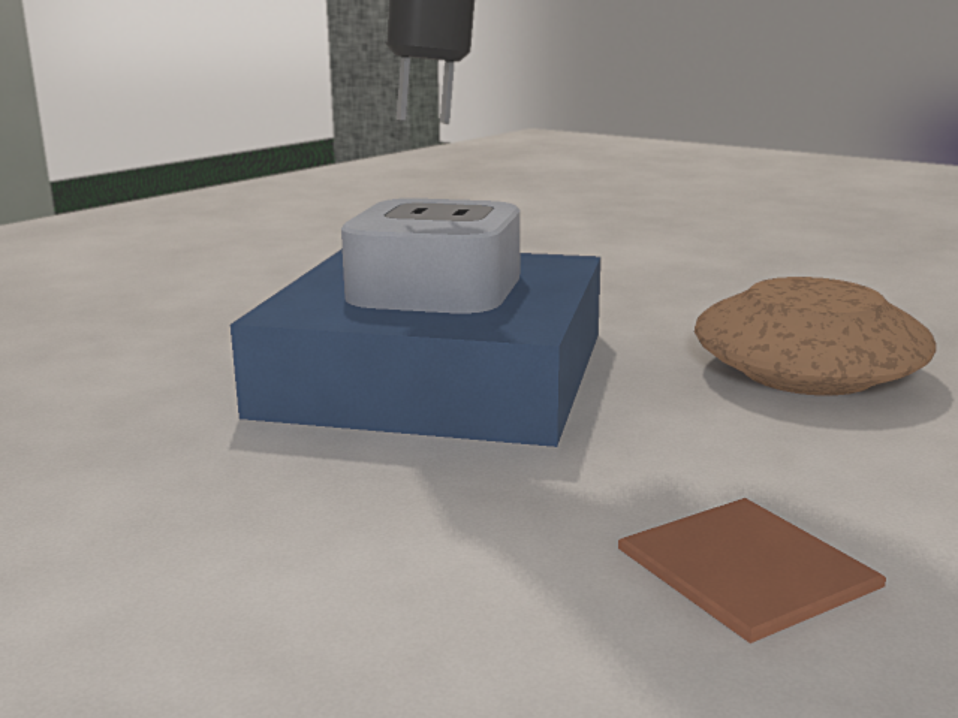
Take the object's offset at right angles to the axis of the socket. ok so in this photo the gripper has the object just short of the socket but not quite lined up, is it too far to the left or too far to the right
too far to the left
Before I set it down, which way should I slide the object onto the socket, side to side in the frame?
Right
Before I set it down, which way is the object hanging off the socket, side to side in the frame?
Left
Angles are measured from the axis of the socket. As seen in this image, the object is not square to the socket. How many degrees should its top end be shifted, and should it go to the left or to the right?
6 degrees, to the left
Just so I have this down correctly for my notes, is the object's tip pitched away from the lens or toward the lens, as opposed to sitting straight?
Toward
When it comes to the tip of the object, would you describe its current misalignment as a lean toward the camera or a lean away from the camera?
Toward
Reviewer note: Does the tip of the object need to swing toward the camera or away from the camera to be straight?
The tip needs to swing 5° away from the camera.
